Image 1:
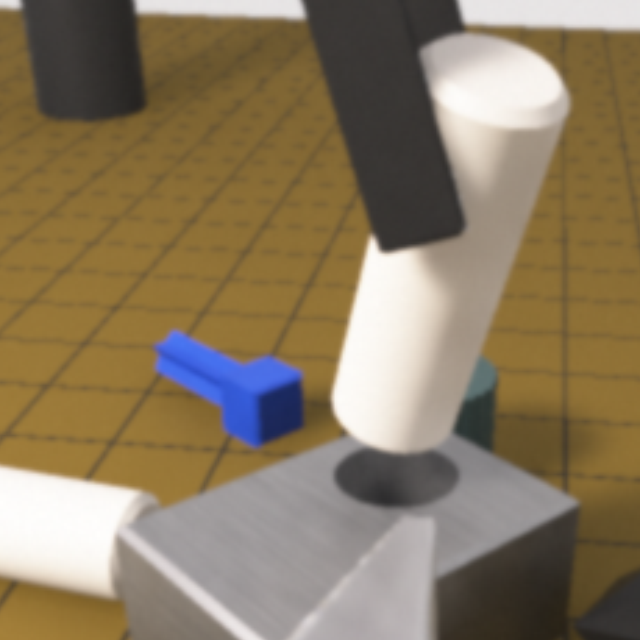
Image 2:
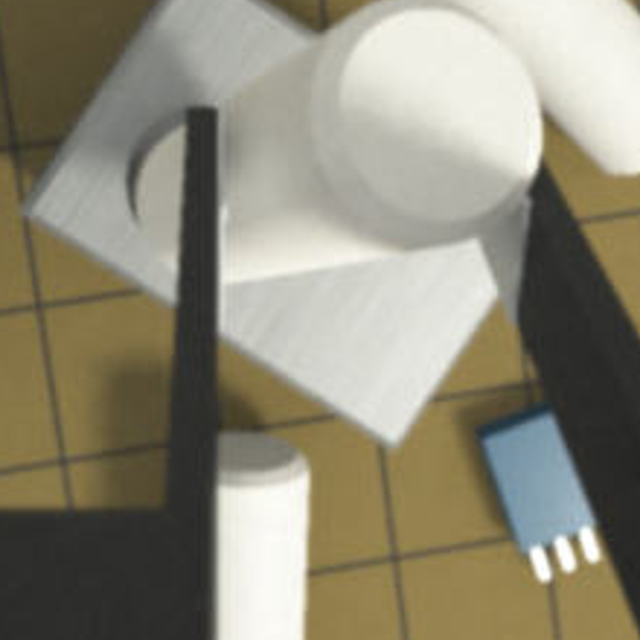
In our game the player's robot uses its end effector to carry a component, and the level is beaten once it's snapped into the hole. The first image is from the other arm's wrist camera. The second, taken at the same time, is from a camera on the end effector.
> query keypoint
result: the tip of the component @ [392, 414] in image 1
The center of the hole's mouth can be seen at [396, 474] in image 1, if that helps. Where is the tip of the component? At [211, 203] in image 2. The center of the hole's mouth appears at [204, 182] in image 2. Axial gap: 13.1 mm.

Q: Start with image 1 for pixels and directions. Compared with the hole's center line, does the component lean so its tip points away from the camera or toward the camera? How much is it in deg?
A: away, 17 degrees

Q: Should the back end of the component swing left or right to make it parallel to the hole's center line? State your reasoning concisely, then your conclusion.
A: Tip at [392, 414]
50 mm back along its center line: [458, 193]
If it were straight, that would be at [393, 148]
The difference has a component of 63.9 px right
At about 6.16 px/mm, that's 63.9 / 6.16 = 10.4 mm
Its back end leans asin(10.4 / 50) = 12° that way, so its tip points left
So: left

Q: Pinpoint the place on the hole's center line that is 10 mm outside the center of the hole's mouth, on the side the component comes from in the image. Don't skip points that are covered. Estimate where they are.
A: [397, 429]

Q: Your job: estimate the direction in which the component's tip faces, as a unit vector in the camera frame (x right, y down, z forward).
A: [-0.22, 0.64, 0.74]

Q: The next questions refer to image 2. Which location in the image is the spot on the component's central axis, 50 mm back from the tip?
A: [346, 150]

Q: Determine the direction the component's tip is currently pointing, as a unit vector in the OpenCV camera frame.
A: [-0.30, 0.20, 0.94]

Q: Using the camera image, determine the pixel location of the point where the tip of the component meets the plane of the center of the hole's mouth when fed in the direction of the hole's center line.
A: [204, 189]

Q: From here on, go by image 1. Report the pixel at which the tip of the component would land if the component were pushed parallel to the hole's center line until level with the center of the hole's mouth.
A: [391, 473]
